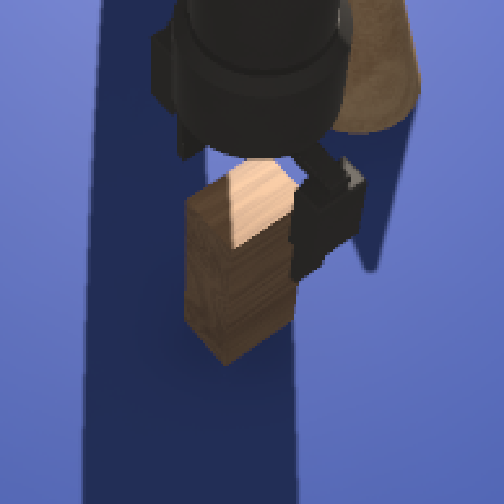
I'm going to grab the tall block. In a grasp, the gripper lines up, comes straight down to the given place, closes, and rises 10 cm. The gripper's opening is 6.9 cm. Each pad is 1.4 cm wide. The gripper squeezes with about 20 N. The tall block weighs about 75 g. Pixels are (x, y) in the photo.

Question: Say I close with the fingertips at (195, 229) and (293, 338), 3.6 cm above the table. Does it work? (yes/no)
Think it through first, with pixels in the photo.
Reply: Way in: clear.
The fingers overlap it by 6.8 cm from their tips.
Width at the pads: 2.9 cm
Once gripped, the pads press on it head-on.
Weight: about 75 g
Center of mass: (243, 263), 0.1 cm horizontally from the middle of where it's gripped
The pads can hold that.
Answer: yes
